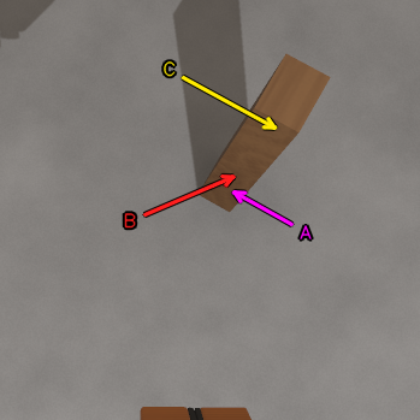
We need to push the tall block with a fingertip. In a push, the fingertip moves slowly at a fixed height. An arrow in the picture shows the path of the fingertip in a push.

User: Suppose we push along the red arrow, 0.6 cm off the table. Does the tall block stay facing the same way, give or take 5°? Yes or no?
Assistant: Yes
